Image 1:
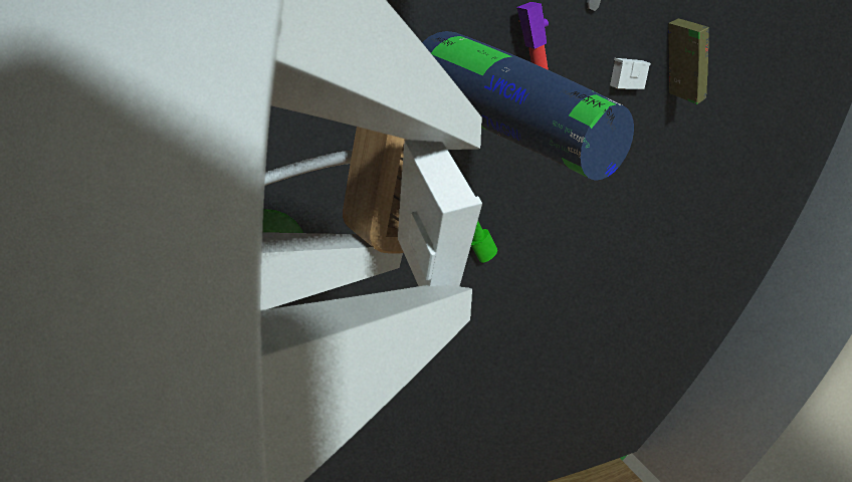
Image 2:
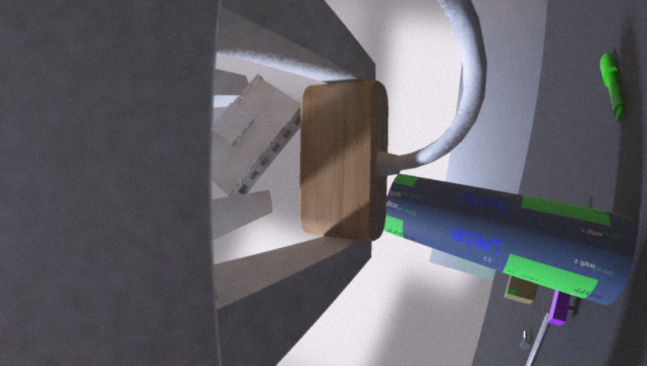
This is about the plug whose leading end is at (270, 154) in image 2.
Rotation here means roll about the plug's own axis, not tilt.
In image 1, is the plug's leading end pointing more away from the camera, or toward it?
Away
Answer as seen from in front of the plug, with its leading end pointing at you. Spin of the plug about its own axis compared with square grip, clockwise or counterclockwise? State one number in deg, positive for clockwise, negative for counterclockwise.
24.4
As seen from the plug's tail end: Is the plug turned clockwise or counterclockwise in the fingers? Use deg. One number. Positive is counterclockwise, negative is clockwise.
24.4
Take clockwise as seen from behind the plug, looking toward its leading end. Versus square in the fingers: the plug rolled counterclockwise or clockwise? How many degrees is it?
Counterclockwise, 24.4°
